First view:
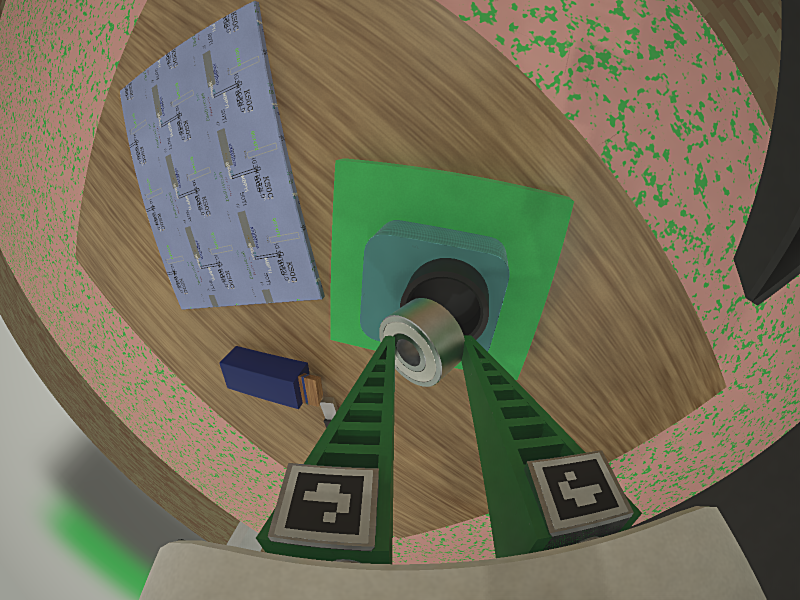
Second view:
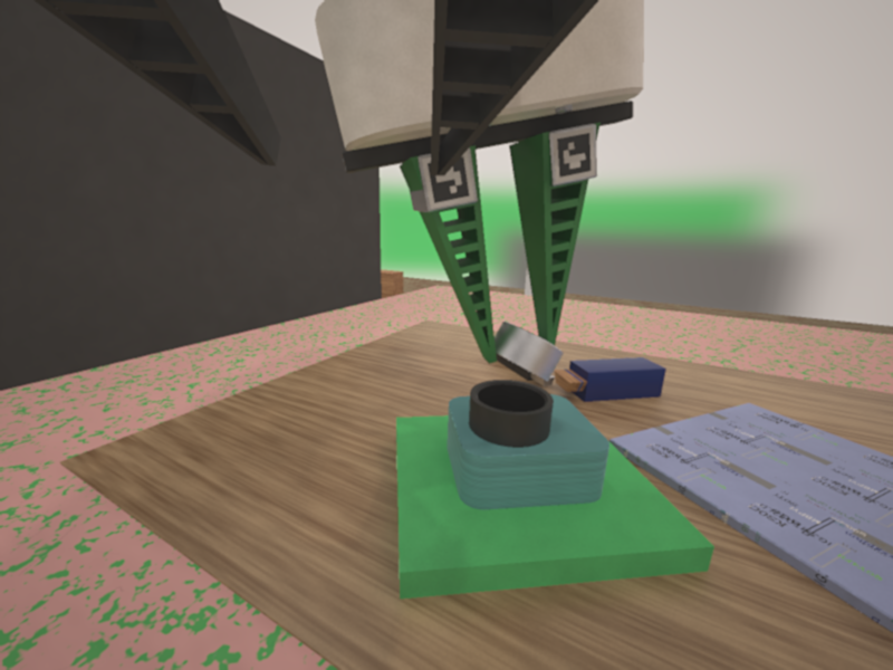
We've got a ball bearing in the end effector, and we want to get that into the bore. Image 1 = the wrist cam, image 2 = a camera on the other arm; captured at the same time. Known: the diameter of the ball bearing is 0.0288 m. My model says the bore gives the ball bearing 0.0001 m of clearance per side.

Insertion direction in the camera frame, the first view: [0.22, -0.45, 0.86]
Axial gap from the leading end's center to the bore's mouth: 13.7 mm

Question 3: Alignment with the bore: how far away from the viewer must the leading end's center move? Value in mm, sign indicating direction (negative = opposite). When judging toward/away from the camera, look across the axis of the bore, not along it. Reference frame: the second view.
-2.1
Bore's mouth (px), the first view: [443, 313]
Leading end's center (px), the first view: [433, 333]
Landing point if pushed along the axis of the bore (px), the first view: [437, 315]

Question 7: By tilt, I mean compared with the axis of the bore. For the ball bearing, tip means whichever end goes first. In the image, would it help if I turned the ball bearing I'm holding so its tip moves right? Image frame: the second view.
Yes

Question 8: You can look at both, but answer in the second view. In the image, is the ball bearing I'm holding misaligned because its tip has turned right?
No
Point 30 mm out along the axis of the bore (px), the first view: [433, 357]

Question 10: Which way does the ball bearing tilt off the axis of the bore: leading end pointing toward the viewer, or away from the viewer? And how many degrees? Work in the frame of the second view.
20° toward

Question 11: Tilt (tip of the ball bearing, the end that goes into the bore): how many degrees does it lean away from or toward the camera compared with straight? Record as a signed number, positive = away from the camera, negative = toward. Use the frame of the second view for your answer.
-20°
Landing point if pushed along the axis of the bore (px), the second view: [514, 393]
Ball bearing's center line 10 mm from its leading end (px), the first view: [415, 347]
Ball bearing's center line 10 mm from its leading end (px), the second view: [528, 344]
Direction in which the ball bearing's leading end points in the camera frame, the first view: [0.68, -0.43, 0.59]
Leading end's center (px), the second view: [517, 364]
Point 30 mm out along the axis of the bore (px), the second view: [516, 329]
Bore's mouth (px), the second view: [511, 395]
